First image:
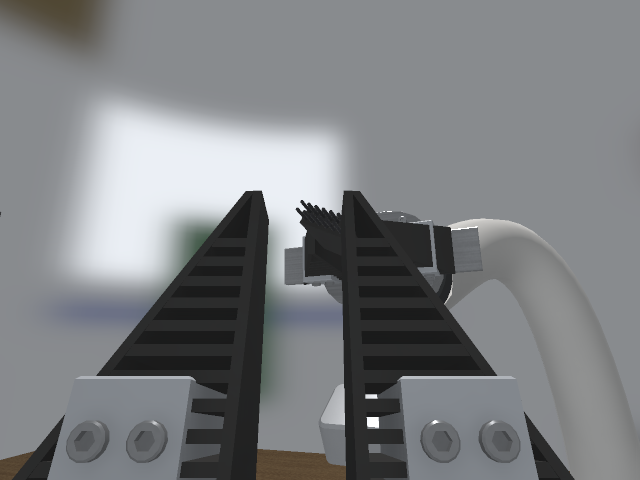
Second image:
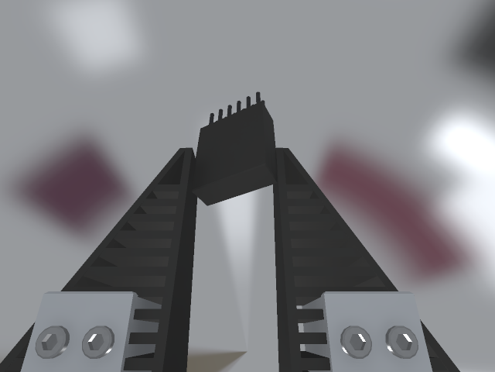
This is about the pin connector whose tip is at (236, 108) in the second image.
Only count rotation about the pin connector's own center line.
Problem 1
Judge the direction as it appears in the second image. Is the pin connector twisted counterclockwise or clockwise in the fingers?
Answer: Counterclockwise
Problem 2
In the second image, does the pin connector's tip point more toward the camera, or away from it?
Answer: Away
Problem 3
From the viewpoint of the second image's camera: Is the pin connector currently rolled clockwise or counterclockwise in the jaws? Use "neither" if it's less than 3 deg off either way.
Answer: Counterclockwise
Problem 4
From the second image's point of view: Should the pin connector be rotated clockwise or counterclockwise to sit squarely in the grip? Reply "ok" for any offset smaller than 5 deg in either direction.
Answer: Clockwise
